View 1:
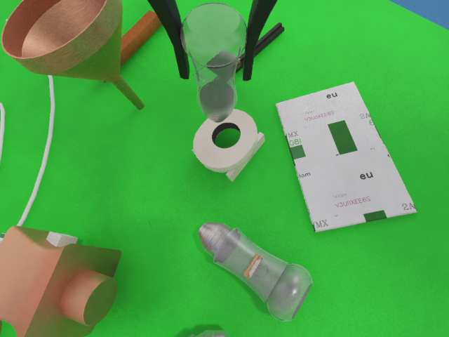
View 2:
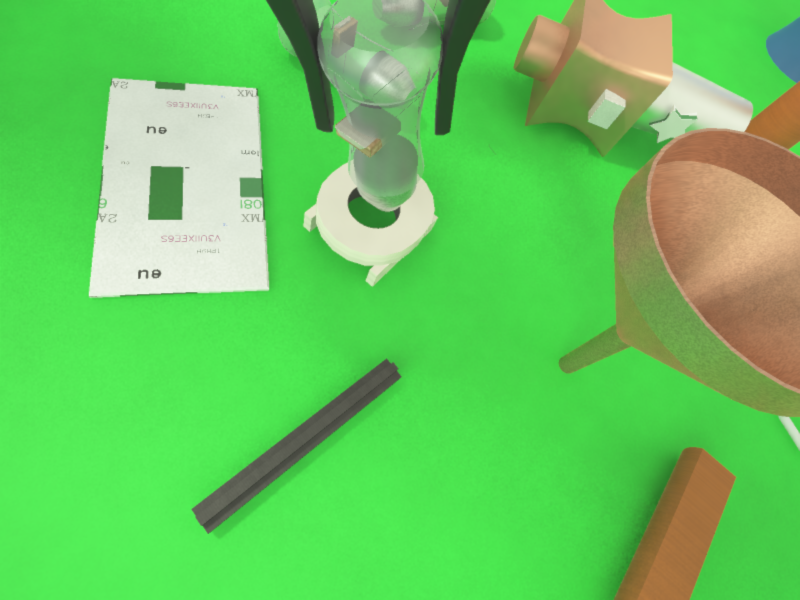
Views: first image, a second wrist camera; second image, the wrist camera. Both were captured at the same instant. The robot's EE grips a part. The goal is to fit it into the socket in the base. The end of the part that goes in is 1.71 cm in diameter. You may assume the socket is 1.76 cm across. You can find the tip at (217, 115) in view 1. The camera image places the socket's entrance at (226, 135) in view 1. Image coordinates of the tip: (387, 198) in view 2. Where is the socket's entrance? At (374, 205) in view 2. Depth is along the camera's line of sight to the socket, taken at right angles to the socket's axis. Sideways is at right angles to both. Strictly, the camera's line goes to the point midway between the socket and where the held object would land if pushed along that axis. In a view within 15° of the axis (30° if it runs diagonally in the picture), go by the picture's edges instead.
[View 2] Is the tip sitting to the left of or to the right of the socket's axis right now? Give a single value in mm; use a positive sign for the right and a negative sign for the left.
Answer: 3.2
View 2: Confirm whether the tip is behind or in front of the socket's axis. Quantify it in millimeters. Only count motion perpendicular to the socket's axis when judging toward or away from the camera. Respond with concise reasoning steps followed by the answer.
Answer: View 2: tip at (387, 198), socket at (374, 205)
View 1: tip at (217, 115), socket at (226, 135)
Let g be the gap along the axis, d the offset away from view 2's camera, and s the offset to the right in view 2
s ≈ 3.2 mm
In view 2 it looks 3.2 mm out along the axis: 0.6 g + 0.8 d - 0.01 s = 3.2
In view 1 it looks 11.6 mm out along the axis: 0.54 g - 0.68 d + 0.49 s = 11.6
Solving: g = 12.2 mm, d = -5.1 mm
=> In front, 5.1 mm
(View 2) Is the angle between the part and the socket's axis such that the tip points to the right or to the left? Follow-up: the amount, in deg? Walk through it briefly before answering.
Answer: Tip at (387, 198)
50 mm back along its center line: (380, 50)
If it were straight, that would be at (438, 53)
The difference has a component of 55.6 px to the left
At about 4.97 px/mm, that's 55.6 / 4.97 = 11.2 mm
Its tail end leans asin(11.2 / 50) = 13° that way, so its tip points to the right
=> Right, 13 degrees
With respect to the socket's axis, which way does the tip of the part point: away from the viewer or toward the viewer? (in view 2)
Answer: Away
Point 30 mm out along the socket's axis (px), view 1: (211, 104)
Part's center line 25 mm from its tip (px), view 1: (216, 84)
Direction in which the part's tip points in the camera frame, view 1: [0.00, 0.40, 0.92]
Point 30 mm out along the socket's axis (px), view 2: (394, 140)
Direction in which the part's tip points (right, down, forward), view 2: [0.00, 0.40, 0.92]
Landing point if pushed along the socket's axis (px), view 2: (379, 221)
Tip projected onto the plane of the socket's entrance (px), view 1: (223, 127)
